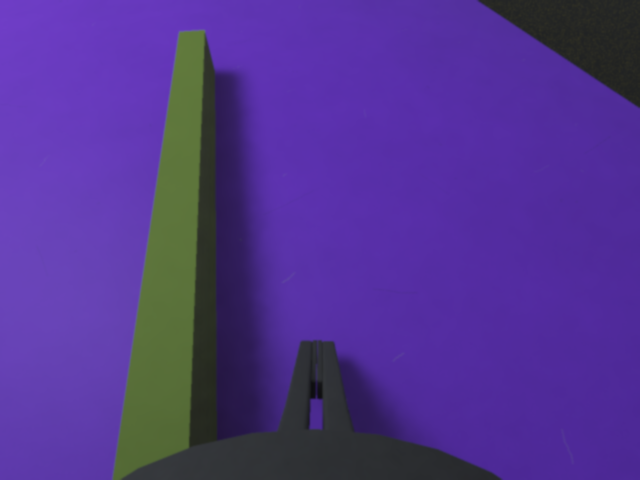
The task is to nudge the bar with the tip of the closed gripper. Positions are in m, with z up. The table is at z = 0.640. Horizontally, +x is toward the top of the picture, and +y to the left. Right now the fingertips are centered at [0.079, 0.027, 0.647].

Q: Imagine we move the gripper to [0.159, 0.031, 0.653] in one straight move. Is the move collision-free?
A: Yes
